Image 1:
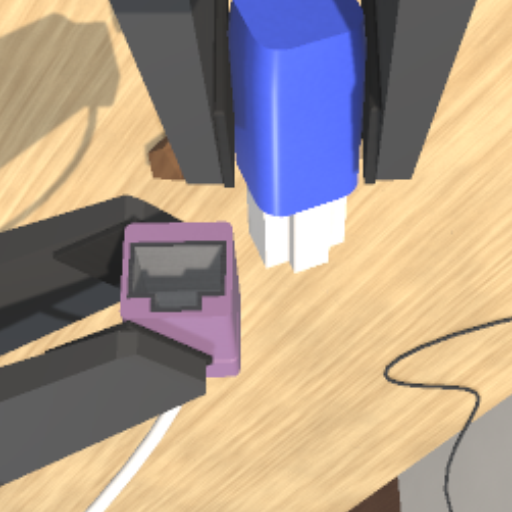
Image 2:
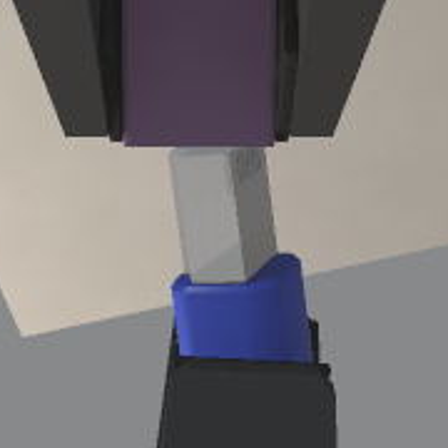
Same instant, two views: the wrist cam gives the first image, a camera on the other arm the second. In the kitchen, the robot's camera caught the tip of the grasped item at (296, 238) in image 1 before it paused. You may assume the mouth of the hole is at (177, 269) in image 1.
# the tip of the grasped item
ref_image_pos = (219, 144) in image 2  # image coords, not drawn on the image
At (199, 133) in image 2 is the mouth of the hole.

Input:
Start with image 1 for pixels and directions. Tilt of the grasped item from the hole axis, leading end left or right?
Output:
left

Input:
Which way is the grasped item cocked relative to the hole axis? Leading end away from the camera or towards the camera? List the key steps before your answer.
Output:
If it were straight, the grasped item would be seen about 28° from end-on
It's seen about 35° from end-on
Its rear end leans 35 - 28 = 7° away from the camera, so its leading end points towards the camera
=> towards

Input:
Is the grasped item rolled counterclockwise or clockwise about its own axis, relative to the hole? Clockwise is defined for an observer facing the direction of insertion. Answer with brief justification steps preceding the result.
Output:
Across its leading end, its midline runs from (257, 251) to (334, 225)
Matched to the hole, that would run from (254, 238) to (337, 237)
So it's rolled about 21° counterclockwise
=> counterclockwise

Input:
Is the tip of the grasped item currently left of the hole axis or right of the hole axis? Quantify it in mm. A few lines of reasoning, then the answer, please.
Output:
Leading end at (296, 238), hole at (177, 269)
Gap along the axis ≈ 4.1 mm
Pushed straight in, it lands at (296, 251)
Its miss has a component of 120.5 px right
Scale that way ≈ 7.06 px/mm
Offset = 120.5 / 7.06 = 17.1 mm
=> 17.1 mm right
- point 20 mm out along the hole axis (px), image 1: (161, 199)
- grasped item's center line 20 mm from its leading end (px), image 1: (296, 146)
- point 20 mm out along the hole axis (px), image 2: (199, 320)
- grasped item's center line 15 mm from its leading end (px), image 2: (235, 268)
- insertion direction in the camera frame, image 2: [0.00, -0.98, -0.18]
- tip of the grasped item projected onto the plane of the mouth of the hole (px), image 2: (219, 108)
